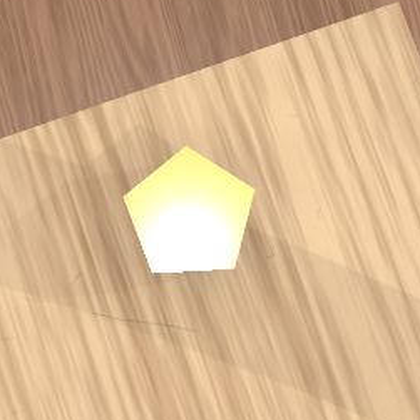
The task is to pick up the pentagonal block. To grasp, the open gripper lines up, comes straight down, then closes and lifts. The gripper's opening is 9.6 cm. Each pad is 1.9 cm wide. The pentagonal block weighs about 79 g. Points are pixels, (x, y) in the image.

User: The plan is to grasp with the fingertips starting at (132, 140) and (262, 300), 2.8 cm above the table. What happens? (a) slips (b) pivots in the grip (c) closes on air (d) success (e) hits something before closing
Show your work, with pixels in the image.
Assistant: Way in: clear.
The fingers overlap it by 1.1 cm from their tips.
Width at the pads: 5.5 cm
Once gripped, the pads press on it head-on.
Weight: about 79 g
Center of mass: (189, 217), 0.2 cm horizontally from the middle of where it's gripped
The pads can hold that.
Answer: d
